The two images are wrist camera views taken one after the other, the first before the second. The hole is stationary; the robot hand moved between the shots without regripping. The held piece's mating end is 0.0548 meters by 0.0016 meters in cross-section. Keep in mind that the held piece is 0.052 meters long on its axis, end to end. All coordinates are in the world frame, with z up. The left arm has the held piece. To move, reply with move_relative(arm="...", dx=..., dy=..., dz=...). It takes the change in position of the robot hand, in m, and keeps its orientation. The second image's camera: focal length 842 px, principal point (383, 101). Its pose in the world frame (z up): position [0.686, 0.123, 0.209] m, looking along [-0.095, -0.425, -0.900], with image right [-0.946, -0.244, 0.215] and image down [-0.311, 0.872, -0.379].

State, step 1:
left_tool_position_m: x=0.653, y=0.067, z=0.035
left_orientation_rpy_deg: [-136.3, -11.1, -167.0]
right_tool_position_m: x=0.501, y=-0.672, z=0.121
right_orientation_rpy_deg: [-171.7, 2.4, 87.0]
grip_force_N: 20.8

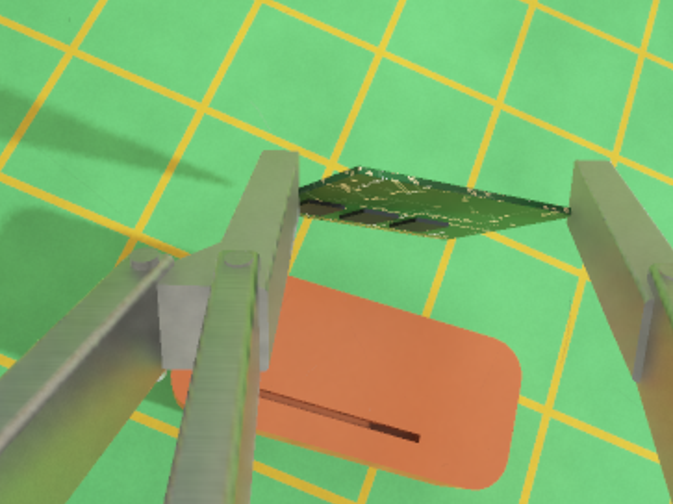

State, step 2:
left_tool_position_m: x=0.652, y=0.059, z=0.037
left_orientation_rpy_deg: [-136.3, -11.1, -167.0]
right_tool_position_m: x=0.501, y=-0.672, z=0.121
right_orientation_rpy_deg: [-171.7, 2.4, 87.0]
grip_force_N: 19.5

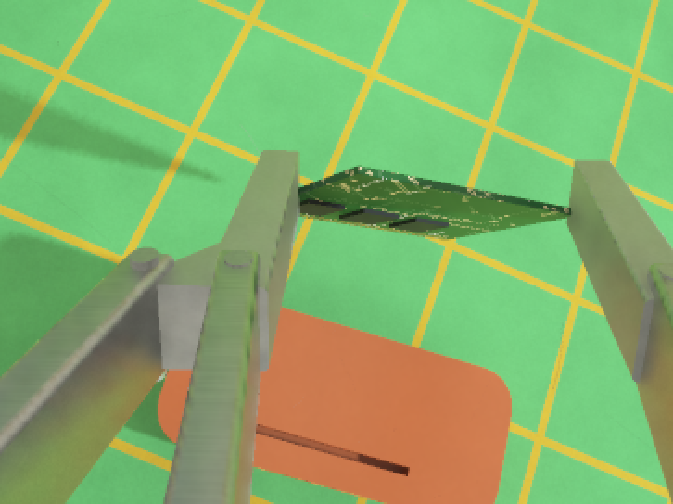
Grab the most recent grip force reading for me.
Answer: 19.5 N
